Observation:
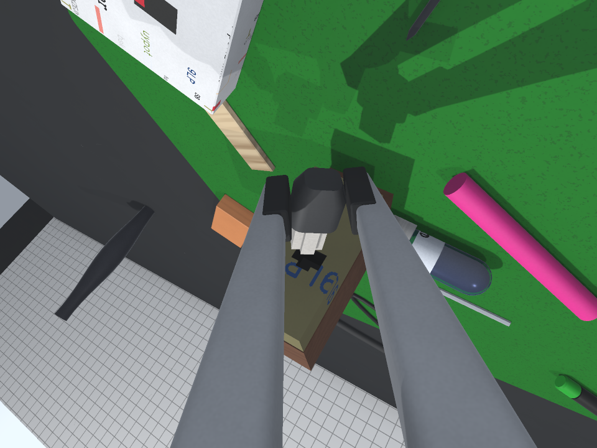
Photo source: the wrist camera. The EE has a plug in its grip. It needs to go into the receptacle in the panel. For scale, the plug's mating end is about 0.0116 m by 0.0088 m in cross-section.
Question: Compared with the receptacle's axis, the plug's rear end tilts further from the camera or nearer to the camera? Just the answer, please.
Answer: further

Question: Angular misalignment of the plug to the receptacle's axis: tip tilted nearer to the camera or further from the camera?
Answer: nearer

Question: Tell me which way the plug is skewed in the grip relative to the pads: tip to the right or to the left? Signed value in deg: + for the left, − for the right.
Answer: +14

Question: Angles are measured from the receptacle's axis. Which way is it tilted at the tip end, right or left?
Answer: left

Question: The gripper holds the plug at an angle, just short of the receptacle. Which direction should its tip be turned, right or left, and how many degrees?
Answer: Right, 15 degrees

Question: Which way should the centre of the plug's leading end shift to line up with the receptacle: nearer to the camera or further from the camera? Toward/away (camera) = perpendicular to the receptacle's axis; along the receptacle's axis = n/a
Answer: nearer

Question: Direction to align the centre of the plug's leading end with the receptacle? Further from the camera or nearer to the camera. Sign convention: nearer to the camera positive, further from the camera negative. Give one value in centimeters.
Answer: +0.18

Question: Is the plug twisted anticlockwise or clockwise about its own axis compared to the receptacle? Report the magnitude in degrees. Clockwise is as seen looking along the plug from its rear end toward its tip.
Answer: 34 deg anticlockwise
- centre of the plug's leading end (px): (305, 242)
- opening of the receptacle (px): (309, 256)
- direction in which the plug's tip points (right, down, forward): [-0.14, 0.62, 0.77]
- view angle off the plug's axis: 37 deg
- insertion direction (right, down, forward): [0.09, 0.47, 0.88]
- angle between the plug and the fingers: 72 deg
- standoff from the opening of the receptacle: 0.89 cm
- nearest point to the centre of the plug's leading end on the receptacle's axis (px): (307, 246)
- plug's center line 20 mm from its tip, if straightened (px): (301, 217)
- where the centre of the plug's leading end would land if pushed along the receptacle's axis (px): (307, 252)
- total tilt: 17 deg
